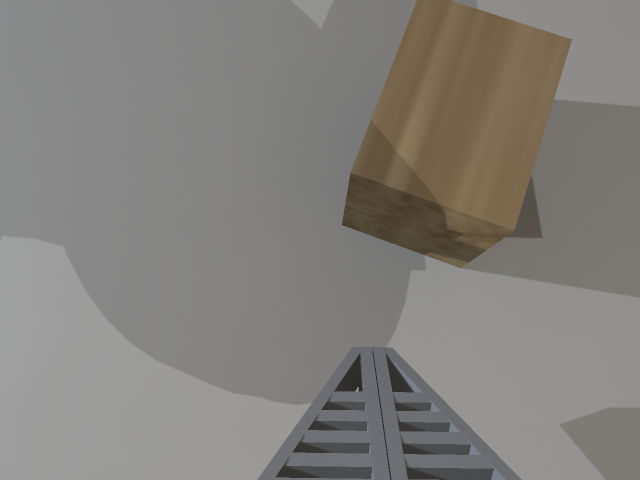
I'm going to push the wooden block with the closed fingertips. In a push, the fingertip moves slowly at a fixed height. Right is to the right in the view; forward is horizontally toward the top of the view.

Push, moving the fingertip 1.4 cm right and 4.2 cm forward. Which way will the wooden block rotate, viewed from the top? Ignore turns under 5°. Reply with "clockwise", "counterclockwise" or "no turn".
no turn

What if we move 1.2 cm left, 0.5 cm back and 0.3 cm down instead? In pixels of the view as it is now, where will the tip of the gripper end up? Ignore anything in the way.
[306, 389]
